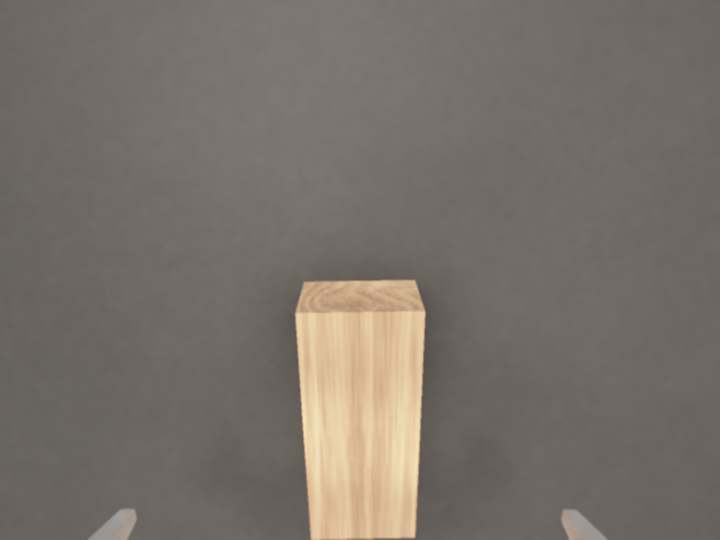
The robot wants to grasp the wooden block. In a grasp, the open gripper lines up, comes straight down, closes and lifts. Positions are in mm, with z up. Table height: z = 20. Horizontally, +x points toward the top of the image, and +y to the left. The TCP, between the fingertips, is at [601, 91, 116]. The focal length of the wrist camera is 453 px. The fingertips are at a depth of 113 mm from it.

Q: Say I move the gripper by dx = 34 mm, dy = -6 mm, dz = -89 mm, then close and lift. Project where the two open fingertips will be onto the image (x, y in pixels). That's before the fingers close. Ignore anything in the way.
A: [235, 262] and [497, 264]

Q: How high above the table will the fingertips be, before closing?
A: 8 mm

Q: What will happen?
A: The fingers miss it, and close on air.

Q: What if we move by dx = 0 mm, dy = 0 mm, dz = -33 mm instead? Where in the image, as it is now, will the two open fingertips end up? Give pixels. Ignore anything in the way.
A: [182, 423] and [517, 424]

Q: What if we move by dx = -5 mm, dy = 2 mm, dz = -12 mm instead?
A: [151, 491] and [534, 491]

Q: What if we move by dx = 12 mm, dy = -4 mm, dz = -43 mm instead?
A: [200, 372] and [523, 374]

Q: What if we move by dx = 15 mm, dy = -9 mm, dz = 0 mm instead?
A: [163, 465] and [611, 466]

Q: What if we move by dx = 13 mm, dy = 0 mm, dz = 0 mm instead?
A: [125, 472] and [570, 473]

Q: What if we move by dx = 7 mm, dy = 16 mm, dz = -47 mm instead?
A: [147, 378] and [461, 380]
